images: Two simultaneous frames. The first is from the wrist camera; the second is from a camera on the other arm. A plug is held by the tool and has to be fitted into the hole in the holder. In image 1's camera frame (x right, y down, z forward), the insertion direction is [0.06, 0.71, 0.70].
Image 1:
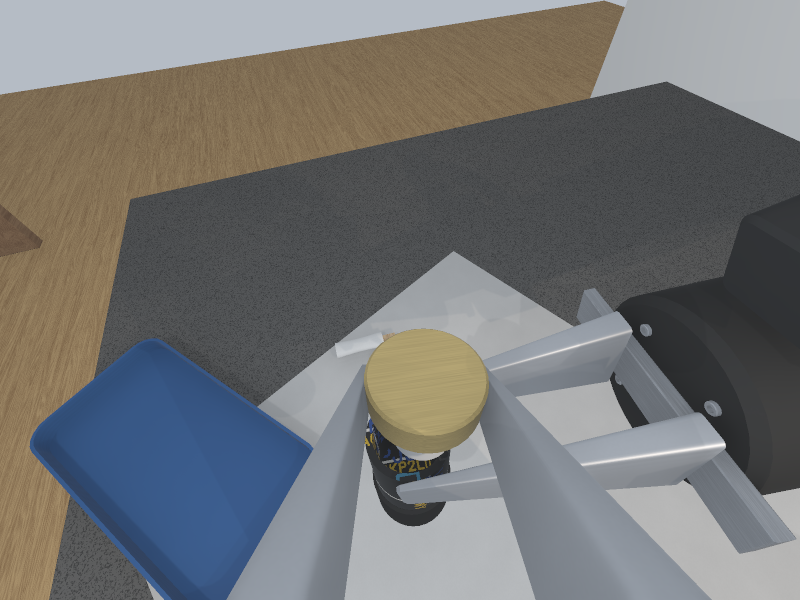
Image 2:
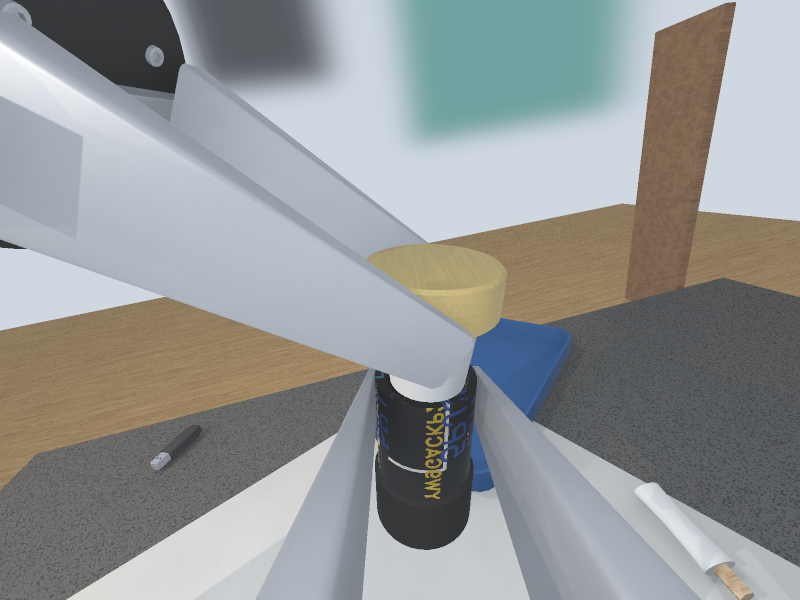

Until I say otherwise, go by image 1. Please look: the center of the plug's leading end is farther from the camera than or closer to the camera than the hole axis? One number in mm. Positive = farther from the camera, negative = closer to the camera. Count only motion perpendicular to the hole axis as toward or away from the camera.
1
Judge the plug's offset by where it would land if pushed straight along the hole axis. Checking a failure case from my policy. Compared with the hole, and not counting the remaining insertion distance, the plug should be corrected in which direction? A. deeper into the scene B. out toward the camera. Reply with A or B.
B
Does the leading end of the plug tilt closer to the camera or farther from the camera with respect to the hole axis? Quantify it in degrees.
Closer, 1°
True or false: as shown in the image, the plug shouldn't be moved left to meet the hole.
False
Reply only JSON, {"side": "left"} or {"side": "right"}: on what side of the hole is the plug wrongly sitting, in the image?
{"side": "right"}
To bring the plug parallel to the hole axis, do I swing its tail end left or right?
Left
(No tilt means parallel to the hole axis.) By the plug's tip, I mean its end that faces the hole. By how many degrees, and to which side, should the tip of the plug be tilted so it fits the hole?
3° to the right
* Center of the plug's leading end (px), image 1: (421, 429)
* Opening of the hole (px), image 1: (407, 434)
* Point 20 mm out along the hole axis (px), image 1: (405, 410)
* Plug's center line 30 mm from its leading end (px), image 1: (425, 387)
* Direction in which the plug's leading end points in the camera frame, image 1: [0.01, 0.73, 0.69]
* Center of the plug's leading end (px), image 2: (427, 376)
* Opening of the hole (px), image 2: (425, 374)
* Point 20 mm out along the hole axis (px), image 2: (426, 320)
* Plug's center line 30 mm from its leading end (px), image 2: (431, 290)
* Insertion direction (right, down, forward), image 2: [0.01, 0.93, 0.37]
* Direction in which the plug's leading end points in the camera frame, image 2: [-0.01, 0.91, 0.43]
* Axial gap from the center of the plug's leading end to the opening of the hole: 3 mm
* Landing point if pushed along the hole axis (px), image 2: (427, 383)
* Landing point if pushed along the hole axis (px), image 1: (421, 432)
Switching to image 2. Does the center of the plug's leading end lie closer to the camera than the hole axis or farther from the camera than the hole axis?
Closer
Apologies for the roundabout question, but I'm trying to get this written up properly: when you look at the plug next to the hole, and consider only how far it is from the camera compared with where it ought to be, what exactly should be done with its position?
Move it farther from the camera
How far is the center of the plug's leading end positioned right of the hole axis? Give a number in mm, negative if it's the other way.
1
